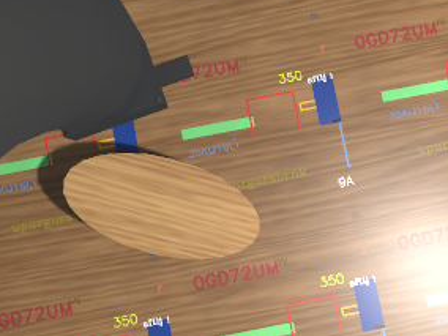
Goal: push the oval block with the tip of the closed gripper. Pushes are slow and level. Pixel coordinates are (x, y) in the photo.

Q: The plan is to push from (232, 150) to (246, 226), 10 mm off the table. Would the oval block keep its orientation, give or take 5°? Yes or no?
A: No
